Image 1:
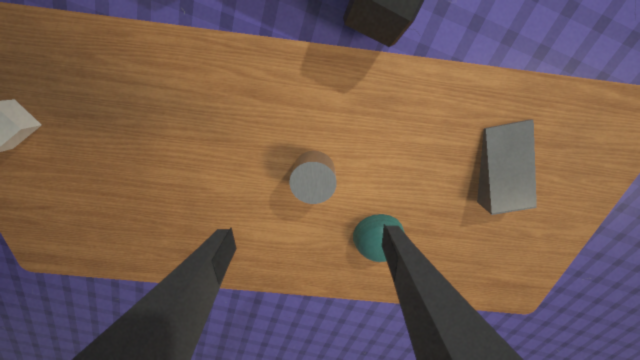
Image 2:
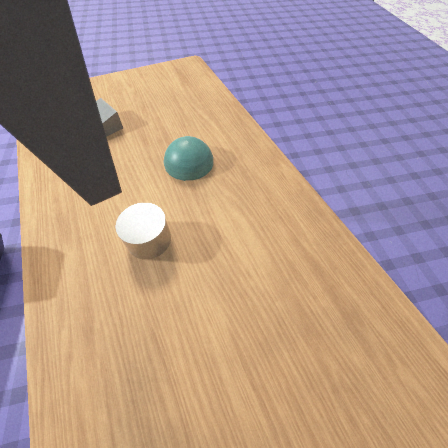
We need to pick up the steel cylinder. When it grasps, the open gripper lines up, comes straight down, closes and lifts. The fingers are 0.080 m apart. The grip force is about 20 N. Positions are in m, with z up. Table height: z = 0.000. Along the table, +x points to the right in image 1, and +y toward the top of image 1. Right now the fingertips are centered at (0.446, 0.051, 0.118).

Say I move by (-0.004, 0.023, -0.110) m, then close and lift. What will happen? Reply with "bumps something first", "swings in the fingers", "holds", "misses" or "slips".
misses
